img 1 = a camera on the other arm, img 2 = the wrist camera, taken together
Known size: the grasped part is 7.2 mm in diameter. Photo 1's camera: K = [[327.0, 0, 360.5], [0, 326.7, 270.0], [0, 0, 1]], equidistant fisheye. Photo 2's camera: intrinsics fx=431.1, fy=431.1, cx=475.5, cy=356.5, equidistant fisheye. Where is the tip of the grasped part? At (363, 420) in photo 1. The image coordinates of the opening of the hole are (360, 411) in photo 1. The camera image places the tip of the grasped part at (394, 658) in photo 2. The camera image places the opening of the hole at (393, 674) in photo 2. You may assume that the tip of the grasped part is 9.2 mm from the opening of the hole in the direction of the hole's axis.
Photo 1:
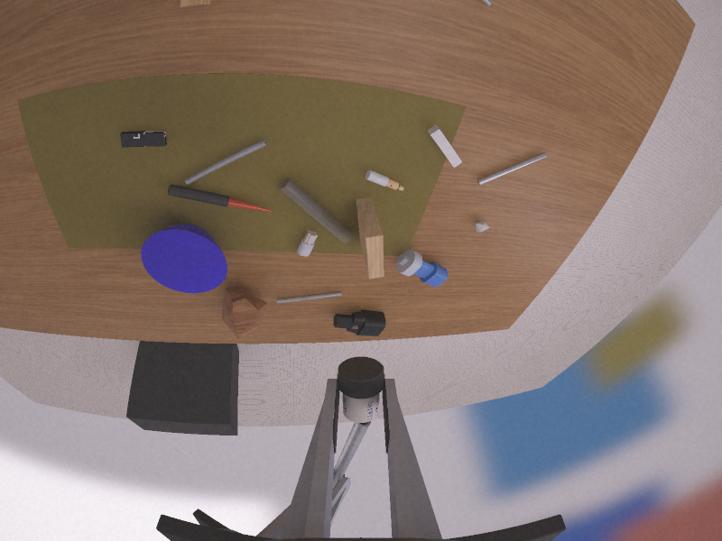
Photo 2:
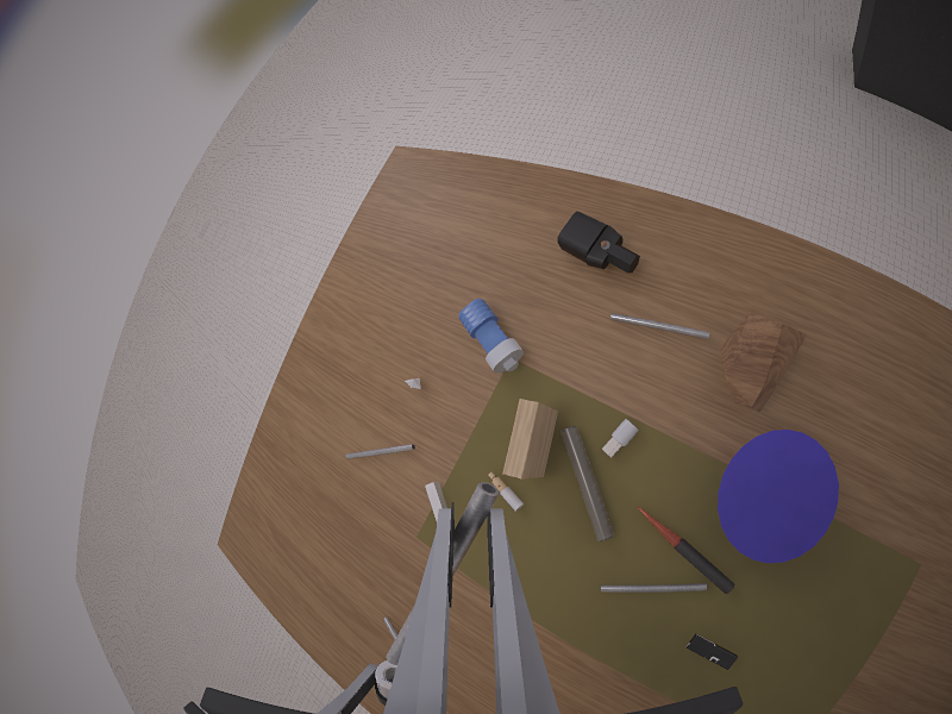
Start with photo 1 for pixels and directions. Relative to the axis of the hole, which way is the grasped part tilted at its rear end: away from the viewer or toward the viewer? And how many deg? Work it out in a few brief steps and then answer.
Tip at (363, 420)
50 mm back along its center line: (343, 461)
If it were straight, that would be at (363, 482)
The difference has a component of 17.6 px away from the viewer
At about 1.29 px/mm, that's 17.6 / 1.29 = 13.6 mm
Its rear end leans asin(13.6 / 50) = 16° that way, so its tip points toward the viewer
Answer: Away, 16°
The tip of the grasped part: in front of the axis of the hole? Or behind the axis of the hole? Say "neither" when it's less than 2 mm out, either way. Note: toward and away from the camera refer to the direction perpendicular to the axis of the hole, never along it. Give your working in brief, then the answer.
Photo 1: tip at (363, 420), hole at (360, 411)
Photo 2: tip at (394, 658), hole at (393, 674)
Let g be the gap along the axis, d the offset away from photo 1's camera, and s the offset to the right in photo 1
s ≈ 1.2 mm
In photo 1 it looks 4.4 mm out along the axis: 0.75 g - 0.66 d = 4.4
In photo 2 it looks 7.2 mm out along the axis: 0.4 g + 0.74 d + 0.54 s = 7.2
Solving: g = 9.3 mm, d = 3.9 mm
Answer: Behind
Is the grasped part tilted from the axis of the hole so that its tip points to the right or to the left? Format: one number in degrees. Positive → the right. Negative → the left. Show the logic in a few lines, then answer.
Tip at (363, 420)
50 mm back along its center line: (343, 461)
If it were straight, that would be at (363, 482)
The difference has a component of 19.6 px to the left
At about 1.75 px/mm, that's 19.6 / 1.75 = 11.2 mm
Its rear end leans asin(11.2 / 50) = 13° that way, so its tip points to the right
Answer: 13
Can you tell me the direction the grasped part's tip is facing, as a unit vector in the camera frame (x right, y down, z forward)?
[0.22, -0.82, -0.52]
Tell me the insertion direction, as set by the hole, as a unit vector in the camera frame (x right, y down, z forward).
[0.00, -0.96, -0.28]
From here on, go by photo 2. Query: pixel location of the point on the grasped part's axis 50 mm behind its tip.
(434, 588)
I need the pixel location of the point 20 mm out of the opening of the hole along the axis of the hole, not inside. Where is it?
(390, 655)
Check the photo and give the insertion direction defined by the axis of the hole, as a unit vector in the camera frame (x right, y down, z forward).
[-0.09, 0.91, 0.41]
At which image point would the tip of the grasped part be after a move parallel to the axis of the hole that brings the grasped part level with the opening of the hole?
(395, 666)
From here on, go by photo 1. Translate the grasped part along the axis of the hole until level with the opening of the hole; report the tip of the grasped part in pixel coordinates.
(363, 406)
